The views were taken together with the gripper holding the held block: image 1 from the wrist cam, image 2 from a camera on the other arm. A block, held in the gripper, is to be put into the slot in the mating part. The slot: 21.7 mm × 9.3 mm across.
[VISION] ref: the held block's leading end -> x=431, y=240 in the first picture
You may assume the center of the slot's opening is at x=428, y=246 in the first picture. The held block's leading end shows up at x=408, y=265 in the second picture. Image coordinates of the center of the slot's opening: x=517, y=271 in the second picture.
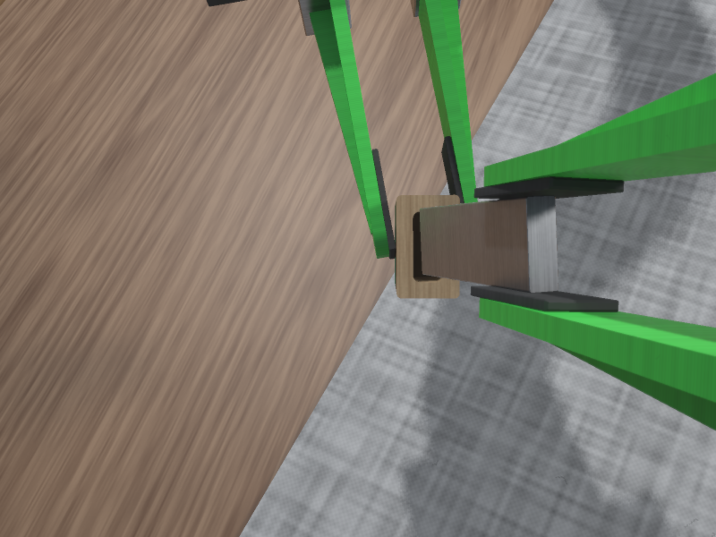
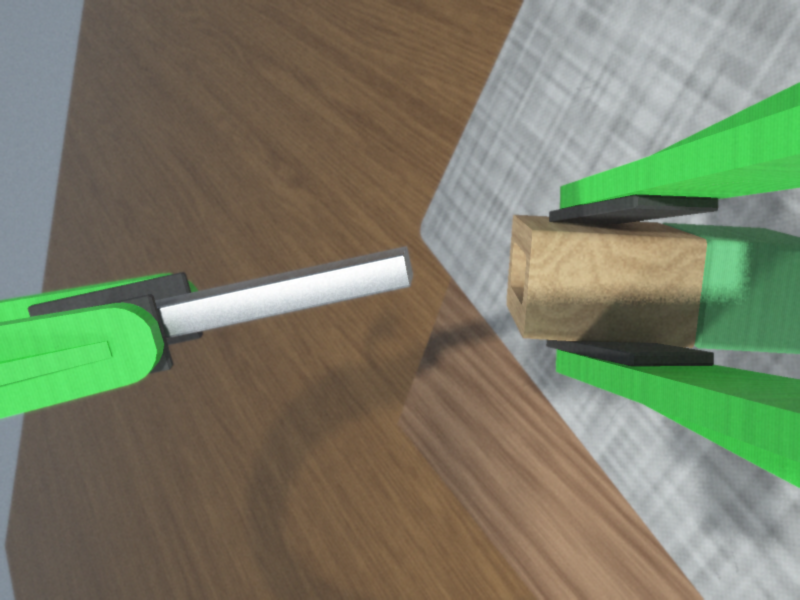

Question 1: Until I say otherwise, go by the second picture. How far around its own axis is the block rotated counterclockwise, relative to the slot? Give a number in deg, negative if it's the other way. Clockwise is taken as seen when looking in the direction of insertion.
3
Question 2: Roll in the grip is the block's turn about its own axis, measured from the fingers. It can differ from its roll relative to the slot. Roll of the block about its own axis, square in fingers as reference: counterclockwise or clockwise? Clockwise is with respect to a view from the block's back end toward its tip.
Counterclockwise
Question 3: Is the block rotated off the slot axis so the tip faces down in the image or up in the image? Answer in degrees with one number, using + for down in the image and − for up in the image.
-15
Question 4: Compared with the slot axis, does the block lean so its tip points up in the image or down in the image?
Up
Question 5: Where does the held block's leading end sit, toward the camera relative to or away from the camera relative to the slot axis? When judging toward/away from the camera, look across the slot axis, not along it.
Toward
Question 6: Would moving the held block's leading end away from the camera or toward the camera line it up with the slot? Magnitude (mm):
Away, 2 mm
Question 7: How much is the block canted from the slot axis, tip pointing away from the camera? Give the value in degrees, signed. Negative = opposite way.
-3
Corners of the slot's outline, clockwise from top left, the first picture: x=412, y=211, x=443, y=211, x=443, y=282, x=412, y=282
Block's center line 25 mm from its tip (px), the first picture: x=464, y=241
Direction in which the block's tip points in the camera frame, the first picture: [-0.23, -0.05, 0.97]
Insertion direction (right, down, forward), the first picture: [0.04, -0.04, 1.00]
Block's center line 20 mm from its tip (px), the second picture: x=307, y=287
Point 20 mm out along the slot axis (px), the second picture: x=413, y=265
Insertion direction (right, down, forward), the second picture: [1.00, 0.06, -0.02]
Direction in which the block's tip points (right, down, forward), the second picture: [0.98, -0.21, -0.07]
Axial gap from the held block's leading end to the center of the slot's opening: 21 mm
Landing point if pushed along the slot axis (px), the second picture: x=519, y=271
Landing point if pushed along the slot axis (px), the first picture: x=427, y=240
